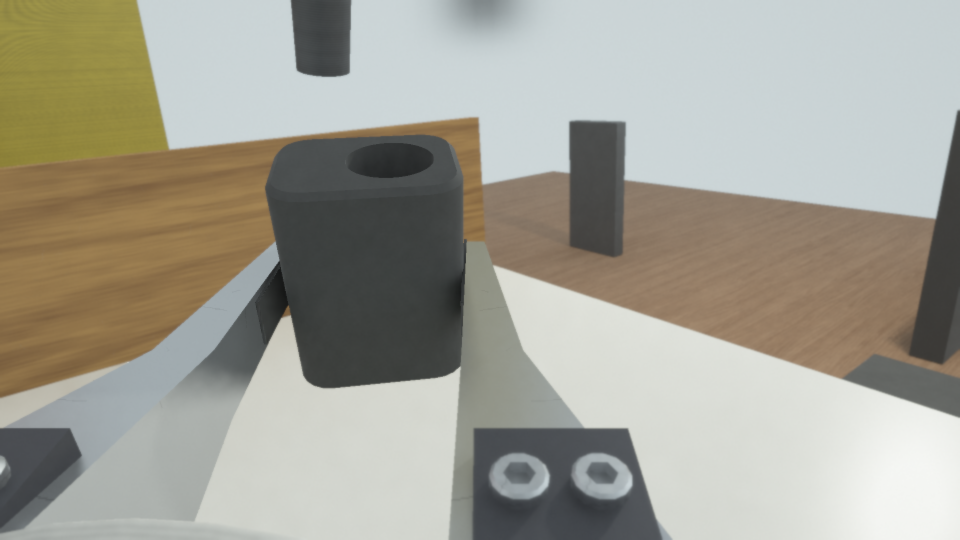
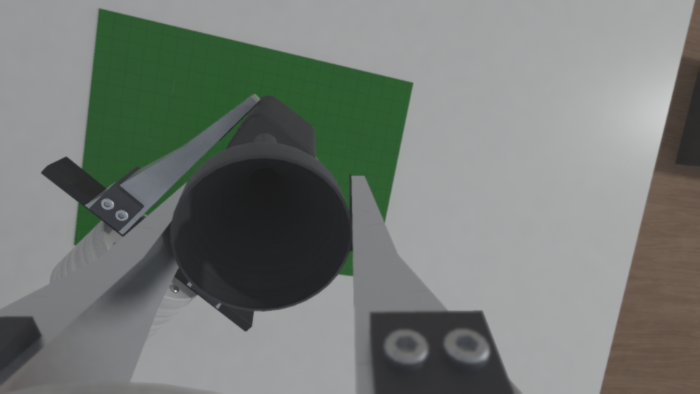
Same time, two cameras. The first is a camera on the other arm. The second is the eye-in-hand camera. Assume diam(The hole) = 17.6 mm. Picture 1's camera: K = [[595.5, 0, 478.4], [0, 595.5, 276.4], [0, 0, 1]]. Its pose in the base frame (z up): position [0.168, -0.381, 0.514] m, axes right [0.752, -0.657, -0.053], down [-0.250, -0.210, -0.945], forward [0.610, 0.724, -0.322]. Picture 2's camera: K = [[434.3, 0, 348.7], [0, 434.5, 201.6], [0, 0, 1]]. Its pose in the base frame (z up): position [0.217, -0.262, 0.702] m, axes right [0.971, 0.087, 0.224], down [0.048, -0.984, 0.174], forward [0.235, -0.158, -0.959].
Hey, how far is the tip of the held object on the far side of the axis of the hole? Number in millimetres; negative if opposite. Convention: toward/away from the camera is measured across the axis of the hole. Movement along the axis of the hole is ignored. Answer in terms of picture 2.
-11

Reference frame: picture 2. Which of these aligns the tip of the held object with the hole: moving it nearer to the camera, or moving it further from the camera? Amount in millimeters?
11 mm further
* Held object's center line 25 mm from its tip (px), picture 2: (265, 165)
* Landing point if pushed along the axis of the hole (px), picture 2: (268, 135)
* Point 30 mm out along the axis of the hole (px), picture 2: (273, 186)

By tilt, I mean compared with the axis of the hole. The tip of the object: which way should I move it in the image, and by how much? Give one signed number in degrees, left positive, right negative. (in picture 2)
-5.9°

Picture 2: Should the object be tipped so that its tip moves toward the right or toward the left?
Its tip should move toward the right.
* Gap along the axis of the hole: 16 mm
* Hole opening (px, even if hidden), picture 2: (279, 162)
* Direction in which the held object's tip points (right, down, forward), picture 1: [-0.10, 0.85, 0.51]
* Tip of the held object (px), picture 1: (323, 70)
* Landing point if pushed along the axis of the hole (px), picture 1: (333, 147)
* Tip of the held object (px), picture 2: (265, 144)
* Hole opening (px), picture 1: (389, 159)
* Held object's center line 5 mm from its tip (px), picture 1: (322, 43)
